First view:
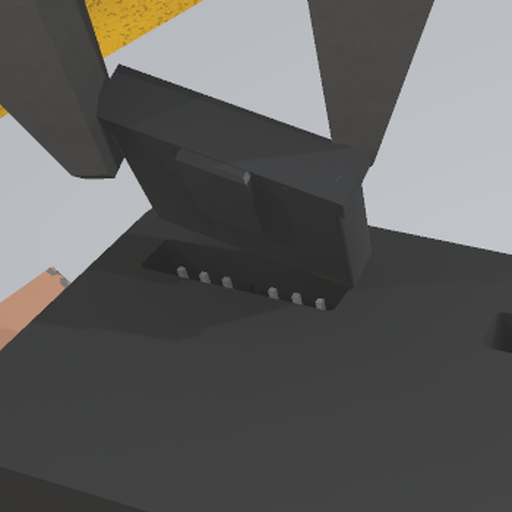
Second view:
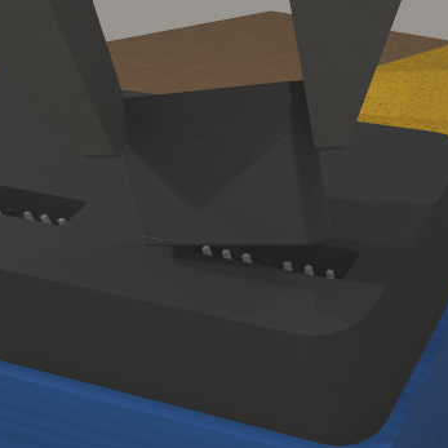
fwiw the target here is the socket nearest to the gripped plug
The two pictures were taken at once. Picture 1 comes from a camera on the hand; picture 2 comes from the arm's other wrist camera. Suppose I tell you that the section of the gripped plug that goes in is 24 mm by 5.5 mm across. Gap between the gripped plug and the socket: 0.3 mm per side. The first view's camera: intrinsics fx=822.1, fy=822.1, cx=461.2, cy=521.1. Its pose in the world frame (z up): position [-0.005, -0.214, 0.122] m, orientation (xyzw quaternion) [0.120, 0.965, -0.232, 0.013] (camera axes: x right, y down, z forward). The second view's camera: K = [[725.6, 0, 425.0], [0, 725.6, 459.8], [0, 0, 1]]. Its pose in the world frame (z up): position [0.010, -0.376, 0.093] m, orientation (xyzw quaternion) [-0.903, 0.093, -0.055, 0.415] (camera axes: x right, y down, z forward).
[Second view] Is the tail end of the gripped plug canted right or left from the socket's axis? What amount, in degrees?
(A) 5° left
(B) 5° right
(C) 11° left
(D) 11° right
B
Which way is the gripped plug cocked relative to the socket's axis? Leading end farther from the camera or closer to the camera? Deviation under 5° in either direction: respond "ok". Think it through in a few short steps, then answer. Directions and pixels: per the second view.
If it were straight, the gripped plug would be seen about 57° from end-on
It's seen about 81° from end-on
Its tail end leans 81 - 57 = 24° farther from the camera, so its leading end points closer to the camera
=> Closer
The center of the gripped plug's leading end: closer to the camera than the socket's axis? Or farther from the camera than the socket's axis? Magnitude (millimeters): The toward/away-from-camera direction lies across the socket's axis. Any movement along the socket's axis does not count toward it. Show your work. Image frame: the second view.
The second view: leading end at [235, 241], socket at [263, 249]
The first view: leading end at [264, 234], socket at [246, 273]
Let g be the gap along the axis, d the offset away from the second view's camera, and s the offset to the right in the second view
s ≈ -3.1 mm
In the second view it looks 1.5 mm out along the axis: 0.83 g + 0.55 d + 0.01 s = 1.5
In the first view it looks 3.7 mm out along the axis: 0.83 g - 0.56 d = 3.7
Solving: g = 3.1 mm, d = -2.0 mm
=> 2.0 mm closer
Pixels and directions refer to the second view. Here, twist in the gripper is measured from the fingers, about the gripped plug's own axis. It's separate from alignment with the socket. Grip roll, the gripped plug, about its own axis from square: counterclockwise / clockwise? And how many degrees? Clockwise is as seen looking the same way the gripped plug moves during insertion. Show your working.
Across its leading end, its midline runs from [157, 242] to [321, 241]
Square in the fingers, that would run from [138, 250] to [333, 233]
So it's rolled about 23° clockwise
=> 23° clockwise
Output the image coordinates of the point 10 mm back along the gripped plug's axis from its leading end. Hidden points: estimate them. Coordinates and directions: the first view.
[244, 177]
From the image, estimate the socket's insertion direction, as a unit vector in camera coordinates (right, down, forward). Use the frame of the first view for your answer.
[0.01, 0.61, 0.79]
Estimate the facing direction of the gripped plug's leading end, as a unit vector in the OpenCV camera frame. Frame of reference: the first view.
[-0.03, 0.23, 0.97]
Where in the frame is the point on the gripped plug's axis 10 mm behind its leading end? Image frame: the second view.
[217, 152]
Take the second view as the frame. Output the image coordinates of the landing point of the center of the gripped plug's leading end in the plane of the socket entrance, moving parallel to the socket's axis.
[241, 263]
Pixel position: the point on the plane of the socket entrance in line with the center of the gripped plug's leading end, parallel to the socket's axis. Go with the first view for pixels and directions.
[270, 258]
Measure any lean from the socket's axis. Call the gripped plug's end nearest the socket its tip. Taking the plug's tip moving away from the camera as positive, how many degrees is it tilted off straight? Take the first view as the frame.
24°
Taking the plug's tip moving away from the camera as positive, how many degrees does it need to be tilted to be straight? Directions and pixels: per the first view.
-24°
